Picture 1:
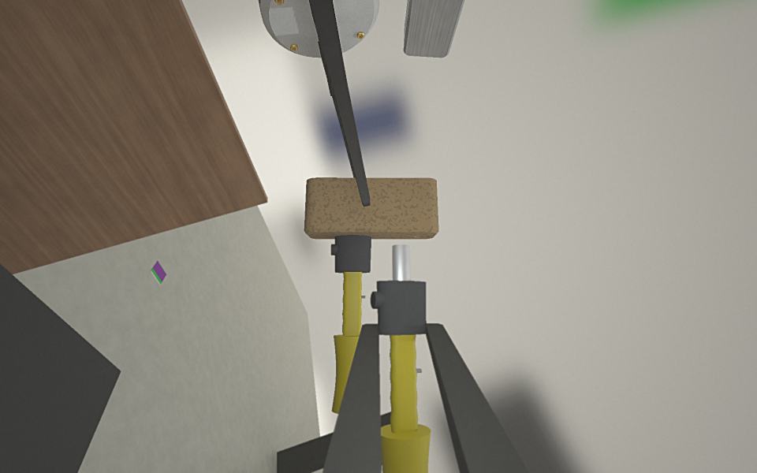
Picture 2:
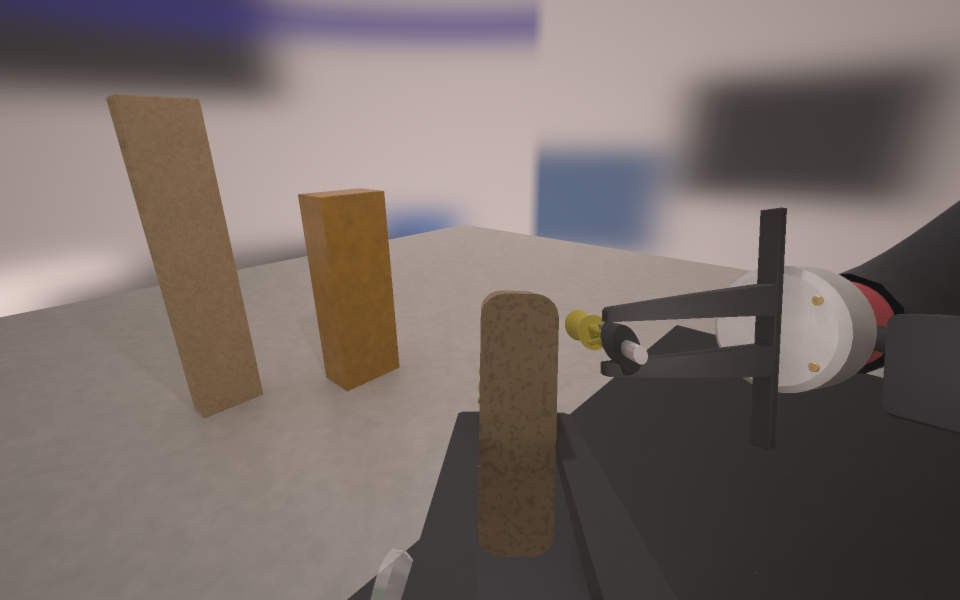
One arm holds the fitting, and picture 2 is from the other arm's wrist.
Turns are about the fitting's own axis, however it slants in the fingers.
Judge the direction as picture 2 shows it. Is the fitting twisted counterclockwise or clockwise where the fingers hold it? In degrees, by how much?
counterclockwise, 19°
